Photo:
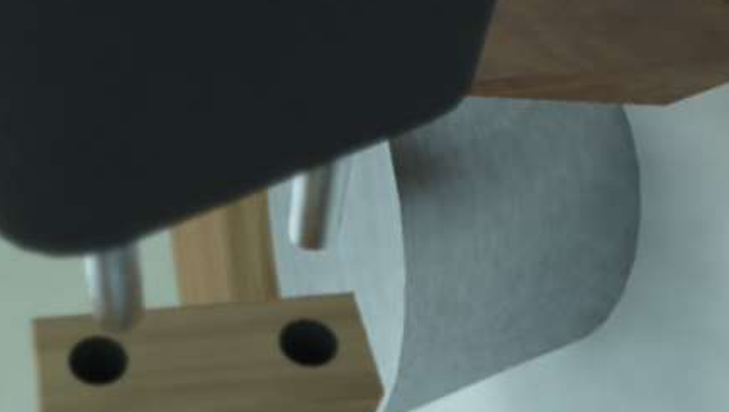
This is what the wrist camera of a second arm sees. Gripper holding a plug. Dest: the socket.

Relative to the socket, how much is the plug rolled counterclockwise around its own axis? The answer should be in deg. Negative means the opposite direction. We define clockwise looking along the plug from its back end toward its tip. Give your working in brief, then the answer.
Across its tip, its midline runs from (97, 325) to (333, 227)
Matched to the socket, that would run from (86, 293) to (349, 256)
So it's rolled about 18° counterclockwise
Answer: 18

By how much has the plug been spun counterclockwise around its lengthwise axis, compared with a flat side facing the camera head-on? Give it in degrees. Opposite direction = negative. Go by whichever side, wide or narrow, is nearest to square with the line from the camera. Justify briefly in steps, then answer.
Across its tip, its midline runs from (97, 325) to (333, 227)
Square to the camera, that would run from (86, 274) to (353, 275)
So it's rolled about 29° counterclockwise
Answer: 29

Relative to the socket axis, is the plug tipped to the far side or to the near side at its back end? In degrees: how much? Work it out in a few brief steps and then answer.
If it were straight, the plug would be seen about 41° from end-on
It's seen about 40° from end-on
Its back end leans 41 - 40 = 1° to the near side, so its tip points to the far side
Answer: 1 degree to the near side

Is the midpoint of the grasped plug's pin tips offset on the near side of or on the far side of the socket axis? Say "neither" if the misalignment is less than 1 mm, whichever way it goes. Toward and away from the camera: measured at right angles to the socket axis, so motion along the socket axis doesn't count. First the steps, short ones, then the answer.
Tip at (218, 275), socket at (204, 351)
Gap along the axis ≈ 4.9 mm
Pushed straight in, it lands at (212, 310)
Its miss has a component of 42.1 px to the far side
Scale that way ≈ 8.79 px/mm
Offset = 42.1 / 8.79 = 4.8 mm
Answer: far side
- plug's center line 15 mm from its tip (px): (220, 142)
